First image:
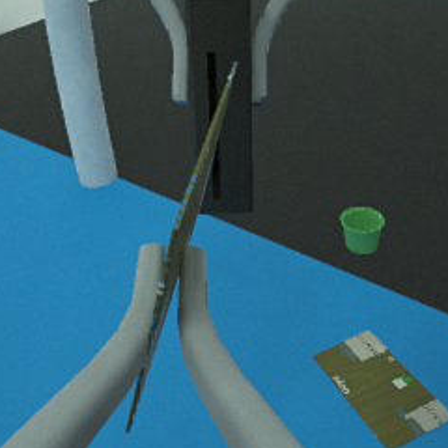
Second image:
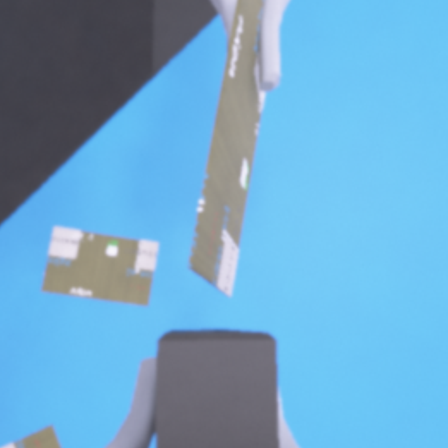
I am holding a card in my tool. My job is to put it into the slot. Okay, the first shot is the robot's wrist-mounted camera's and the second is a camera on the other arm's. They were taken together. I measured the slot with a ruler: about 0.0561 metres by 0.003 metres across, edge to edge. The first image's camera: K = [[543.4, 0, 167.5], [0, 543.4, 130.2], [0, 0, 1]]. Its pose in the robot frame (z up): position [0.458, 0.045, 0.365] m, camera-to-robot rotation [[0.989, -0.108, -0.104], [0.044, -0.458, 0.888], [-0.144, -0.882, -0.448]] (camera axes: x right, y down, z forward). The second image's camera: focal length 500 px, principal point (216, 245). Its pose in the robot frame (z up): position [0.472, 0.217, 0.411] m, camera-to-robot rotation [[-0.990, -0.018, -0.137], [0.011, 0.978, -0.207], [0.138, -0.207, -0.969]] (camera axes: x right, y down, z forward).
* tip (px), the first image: (216, 138)
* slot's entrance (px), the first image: (214, 130)
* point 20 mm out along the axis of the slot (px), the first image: (216, 157)
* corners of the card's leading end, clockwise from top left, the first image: (233, 65), (236, 65), (201, 203), (199, 202)
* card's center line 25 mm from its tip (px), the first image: (203, 177)
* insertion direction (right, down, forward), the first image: [0.05, -0.41, 0.91]
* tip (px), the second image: (213, 285)
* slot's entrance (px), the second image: (214, 329)
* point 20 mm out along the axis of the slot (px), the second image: (214, 255)
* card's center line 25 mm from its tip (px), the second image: (229, 195)
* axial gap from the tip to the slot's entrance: 11.6 mm
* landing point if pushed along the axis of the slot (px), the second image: (213, 330)
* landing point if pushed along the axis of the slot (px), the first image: (215, 124)

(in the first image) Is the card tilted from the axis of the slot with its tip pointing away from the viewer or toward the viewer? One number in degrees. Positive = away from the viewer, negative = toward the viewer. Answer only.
-0.5

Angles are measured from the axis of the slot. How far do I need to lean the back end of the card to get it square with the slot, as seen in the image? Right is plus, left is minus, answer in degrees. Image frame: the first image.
10.2°

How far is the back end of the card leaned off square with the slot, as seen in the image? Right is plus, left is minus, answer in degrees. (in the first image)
-10.2°

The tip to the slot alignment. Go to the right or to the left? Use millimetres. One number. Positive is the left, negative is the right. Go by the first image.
0.6

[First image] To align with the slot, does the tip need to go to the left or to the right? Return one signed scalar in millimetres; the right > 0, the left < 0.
-0.6

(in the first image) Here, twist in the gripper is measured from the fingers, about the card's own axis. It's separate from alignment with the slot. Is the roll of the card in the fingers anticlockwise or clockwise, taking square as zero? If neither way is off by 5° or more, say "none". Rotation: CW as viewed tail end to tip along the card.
clockwise

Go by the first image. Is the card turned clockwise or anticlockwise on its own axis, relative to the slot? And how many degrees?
14.8° clockwise

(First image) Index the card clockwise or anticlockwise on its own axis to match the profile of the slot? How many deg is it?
14.8° anticlockwise

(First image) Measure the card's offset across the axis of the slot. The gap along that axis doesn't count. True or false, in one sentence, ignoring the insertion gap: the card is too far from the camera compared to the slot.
False, it is not too far from the camera.
